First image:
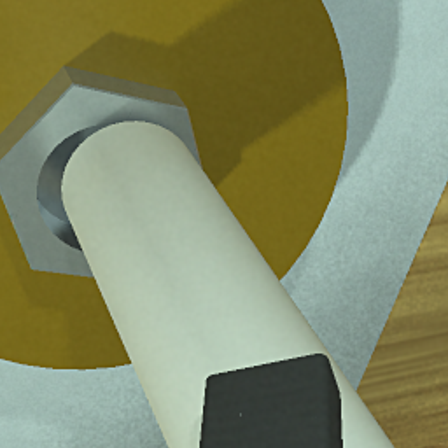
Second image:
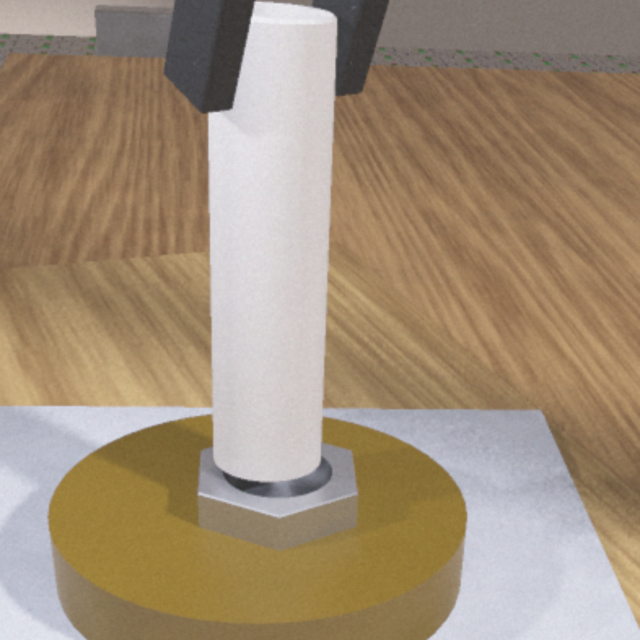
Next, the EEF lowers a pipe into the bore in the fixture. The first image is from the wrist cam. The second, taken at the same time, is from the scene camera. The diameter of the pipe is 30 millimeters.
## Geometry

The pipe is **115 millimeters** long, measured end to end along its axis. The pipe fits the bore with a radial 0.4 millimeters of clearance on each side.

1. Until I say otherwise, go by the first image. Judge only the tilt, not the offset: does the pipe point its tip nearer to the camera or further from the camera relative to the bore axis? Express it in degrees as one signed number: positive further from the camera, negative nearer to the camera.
-2
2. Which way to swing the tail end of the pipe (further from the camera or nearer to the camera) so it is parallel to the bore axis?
Nearer
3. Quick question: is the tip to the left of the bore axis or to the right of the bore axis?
Right
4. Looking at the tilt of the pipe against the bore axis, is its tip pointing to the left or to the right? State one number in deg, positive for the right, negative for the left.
-1
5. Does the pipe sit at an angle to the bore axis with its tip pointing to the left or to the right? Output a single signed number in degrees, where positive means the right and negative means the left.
-1
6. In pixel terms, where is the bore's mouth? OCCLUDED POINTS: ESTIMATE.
(108, 191)
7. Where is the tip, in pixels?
(130, 186)
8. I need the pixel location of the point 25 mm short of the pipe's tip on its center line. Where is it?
(161, 242)
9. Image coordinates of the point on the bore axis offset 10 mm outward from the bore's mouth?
(117, 211)
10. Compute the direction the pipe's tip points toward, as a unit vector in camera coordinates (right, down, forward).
[-0.37, -0.60, 0.71]
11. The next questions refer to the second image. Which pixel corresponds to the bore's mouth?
(277, 470)
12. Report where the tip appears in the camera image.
(267, 457)
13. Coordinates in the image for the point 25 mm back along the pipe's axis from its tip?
(268, 374)
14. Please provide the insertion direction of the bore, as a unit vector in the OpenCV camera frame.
[-0.06, 0.83, 0.56]
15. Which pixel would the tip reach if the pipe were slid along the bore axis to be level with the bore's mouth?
(267, 463)
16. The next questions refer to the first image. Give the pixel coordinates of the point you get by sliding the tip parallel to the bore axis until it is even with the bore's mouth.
(128, 182)
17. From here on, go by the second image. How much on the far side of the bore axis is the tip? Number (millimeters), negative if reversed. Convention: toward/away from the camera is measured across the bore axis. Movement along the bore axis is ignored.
+3.9
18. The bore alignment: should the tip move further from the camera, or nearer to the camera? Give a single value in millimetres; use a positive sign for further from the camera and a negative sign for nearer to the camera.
-3.9
